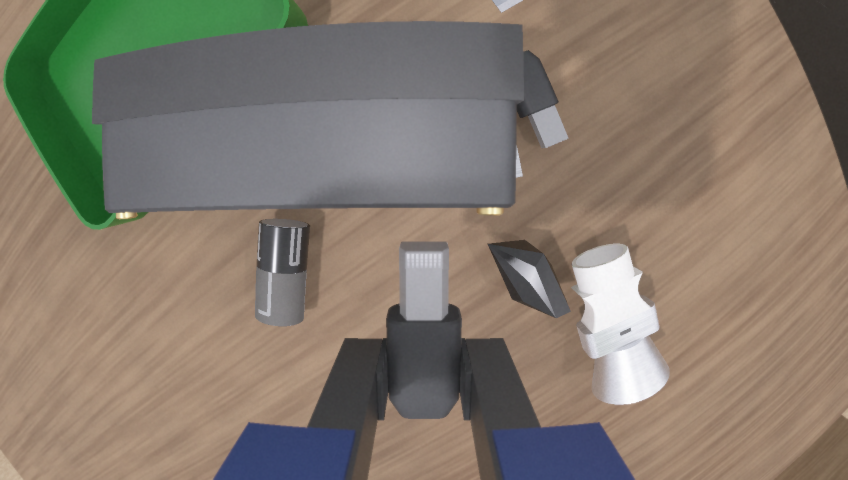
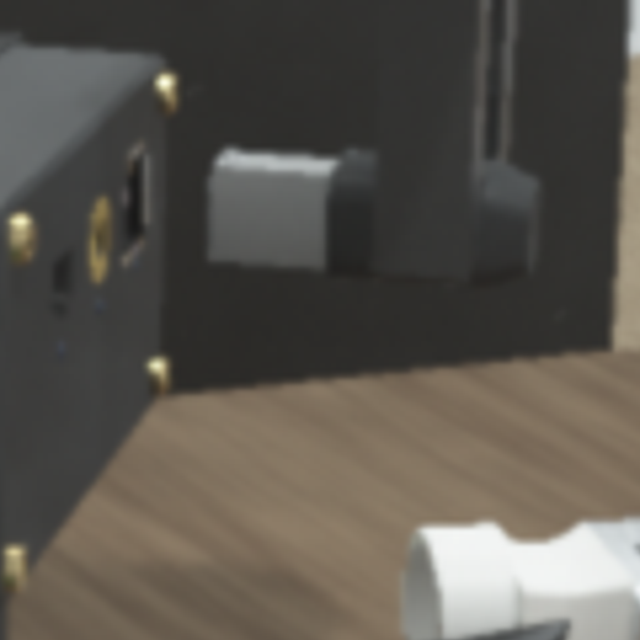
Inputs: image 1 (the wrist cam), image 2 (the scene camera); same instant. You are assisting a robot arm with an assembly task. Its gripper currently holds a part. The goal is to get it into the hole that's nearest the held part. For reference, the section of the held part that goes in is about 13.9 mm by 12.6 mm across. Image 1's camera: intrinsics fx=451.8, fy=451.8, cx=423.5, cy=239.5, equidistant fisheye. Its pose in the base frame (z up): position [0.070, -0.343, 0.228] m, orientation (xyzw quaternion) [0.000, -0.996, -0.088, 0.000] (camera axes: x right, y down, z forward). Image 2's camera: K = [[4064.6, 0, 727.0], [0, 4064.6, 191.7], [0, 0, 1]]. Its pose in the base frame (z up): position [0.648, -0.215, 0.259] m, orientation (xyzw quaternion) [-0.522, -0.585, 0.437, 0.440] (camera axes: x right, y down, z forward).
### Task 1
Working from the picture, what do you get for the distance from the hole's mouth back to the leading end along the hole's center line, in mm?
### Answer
12

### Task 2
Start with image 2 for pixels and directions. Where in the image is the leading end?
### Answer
x=216, y=204

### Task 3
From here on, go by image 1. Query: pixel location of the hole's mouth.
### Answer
x=414, y=200

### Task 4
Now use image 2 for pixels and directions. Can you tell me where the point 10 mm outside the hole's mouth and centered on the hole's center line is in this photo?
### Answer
x=202, y=205

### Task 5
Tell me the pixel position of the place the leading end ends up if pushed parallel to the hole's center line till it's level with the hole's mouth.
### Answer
x=138, y=198

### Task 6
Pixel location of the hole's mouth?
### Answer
x=135, y=200

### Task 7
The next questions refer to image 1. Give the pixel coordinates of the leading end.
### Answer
x=424, y=246

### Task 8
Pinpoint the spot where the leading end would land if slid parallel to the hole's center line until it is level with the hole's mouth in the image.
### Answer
x=424, y=200

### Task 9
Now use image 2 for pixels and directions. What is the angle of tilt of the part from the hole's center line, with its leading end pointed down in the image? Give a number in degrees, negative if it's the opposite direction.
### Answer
-0.1

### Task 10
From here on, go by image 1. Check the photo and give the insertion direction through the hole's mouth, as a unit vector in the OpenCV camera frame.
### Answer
[0.00, -0.98, -0.17]

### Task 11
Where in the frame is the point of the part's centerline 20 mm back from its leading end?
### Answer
x=424, y=320

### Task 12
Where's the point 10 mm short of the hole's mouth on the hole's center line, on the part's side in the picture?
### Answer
x=414, y=240

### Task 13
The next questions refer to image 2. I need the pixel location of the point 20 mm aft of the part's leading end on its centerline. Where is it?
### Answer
x=350, y=214

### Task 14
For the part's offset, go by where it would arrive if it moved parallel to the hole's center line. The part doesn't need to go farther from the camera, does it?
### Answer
No, it doesn't.

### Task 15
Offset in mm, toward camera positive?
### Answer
-2 mm

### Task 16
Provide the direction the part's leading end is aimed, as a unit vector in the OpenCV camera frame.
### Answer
[-1.00, -0.07, 0.05]

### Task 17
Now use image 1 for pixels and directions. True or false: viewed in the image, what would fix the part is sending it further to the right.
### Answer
False
